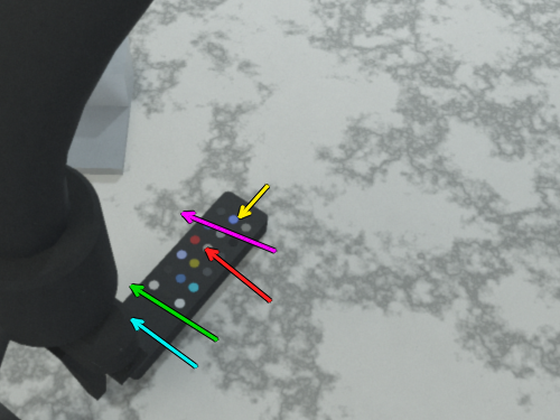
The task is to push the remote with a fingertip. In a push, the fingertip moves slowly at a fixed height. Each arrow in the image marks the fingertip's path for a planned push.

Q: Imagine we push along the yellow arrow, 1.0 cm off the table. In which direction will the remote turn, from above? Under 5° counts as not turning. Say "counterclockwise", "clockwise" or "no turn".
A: no turn
